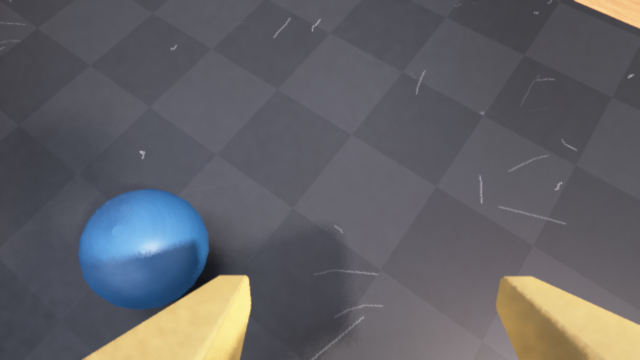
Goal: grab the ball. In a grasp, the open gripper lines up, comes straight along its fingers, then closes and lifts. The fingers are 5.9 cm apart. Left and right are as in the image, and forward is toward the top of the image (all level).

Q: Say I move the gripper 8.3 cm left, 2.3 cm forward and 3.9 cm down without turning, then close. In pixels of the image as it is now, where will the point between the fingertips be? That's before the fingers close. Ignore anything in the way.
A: (127, 241)

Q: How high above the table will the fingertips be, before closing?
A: 2.6 cm

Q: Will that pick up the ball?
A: Yes.

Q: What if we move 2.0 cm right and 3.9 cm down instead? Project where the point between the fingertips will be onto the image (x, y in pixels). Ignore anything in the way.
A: (422, 307)

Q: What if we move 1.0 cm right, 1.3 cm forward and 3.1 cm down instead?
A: (393, 262)
